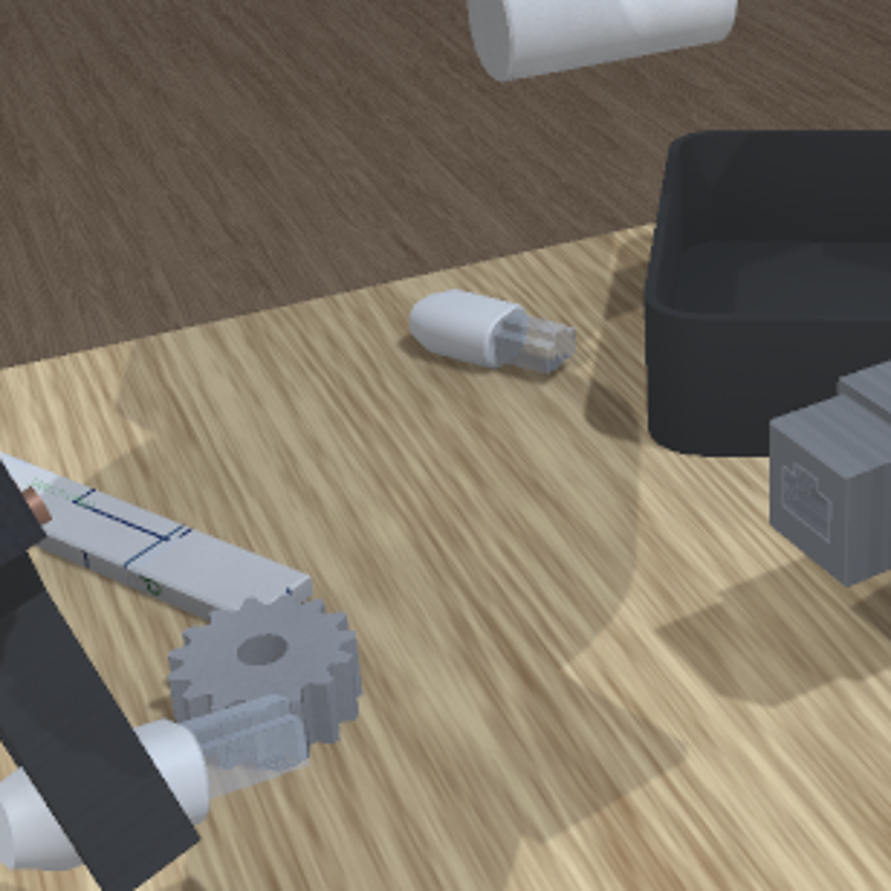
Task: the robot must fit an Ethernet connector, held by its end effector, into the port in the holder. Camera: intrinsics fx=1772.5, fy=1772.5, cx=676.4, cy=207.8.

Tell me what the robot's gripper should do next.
Swing the Ethernet connector's rear end 3° toward the bottom of the picture and 9° further from the camera, pivoting on its leading end. Twist it 24° clockwise, as seen from its rear end. Shift the Ethernet connector 4.0 mm toward the top of the picture and 0.6 mm further from the camera. Then guide it straight in.

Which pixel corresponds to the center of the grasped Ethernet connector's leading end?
(288, 734)

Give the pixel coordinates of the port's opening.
(806, 503)

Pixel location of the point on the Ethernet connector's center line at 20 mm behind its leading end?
(148, 781)

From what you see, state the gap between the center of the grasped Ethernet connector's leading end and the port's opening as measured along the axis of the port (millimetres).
91.0

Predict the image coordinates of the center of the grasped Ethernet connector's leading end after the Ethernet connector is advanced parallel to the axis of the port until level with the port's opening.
(817, 525)

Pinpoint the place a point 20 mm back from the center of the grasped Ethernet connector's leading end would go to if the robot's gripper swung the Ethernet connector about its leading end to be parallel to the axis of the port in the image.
(146, 791)

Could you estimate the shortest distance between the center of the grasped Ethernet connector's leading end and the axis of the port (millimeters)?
4.0
